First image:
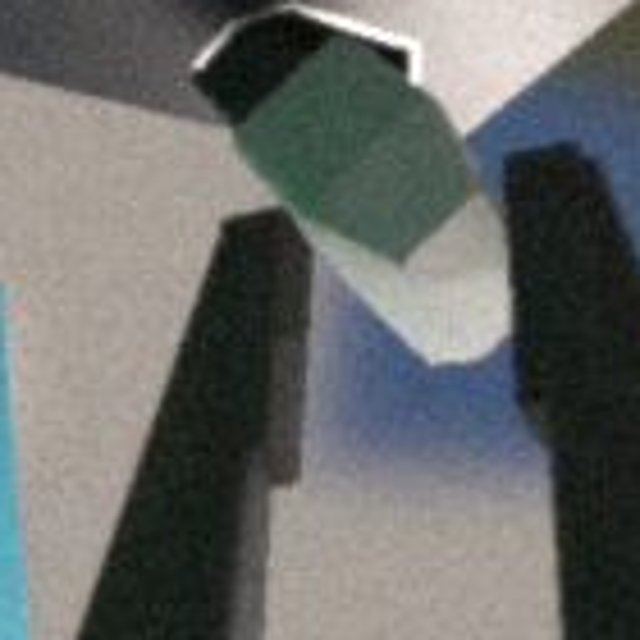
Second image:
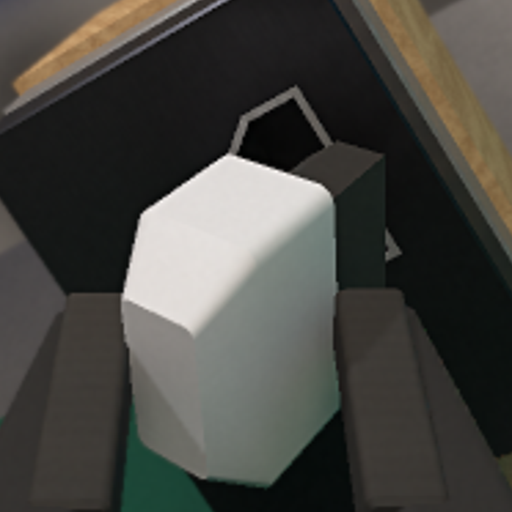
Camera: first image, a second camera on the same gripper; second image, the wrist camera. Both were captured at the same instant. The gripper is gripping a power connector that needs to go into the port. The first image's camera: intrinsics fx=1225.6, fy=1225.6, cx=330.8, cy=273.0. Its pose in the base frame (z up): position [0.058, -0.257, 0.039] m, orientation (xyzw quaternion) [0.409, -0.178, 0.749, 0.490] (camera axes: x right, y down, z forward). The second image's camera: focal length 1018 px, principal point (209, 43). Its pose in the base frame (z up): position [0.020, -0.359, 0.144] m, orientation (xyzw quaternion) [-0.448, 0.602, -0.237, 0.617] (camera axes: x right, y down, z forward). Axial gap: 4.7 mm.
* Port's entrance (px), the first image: (323, 59)
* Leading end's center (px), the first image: (278, 109)
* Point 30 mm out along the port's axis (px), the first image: (385, 333)
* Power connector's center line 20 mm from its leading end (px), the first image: (399, 213)
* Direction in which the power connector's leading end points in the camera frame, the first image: [-0.55, -0.54, 0.64]
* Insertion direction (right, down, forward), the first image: [-0.19, -0.88, 0.44]
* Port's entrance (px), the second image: (304, 193)
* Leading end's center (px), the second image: (348, 225)
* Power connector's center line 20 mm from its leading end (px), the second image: (238, 324)
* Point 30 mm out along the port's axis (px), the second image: (279, 328)
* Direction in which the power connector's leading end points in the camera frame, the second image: [0.62, -0.35, 0.70]
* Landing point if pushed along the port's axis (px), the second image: (349, 208)
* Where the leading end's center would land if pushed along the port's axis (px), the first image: (270, 70)

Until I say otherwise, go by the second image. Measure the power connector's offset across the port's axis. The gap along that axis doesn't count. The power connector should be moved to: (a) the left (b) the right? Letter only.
a

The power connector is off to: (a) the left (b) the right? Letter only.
b

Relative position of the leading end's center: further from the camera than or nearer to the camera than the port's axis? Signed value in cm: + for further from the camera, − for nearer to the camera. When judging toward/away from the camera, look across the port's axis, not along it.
0.09

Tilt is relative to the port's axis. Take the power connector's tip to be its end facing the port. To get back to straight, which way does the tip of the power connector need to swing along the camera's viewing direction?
Away from the camera

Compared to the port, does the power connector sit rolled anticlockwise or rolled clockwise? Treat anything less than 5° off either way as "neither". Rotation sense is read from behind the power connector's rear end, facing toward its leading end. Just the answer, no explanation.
Clockwise

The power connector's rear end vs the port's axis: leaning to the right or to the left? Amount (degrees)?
28.4° left

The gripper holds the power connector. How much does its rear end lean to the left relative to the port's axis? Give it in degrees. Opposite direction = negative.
28.4
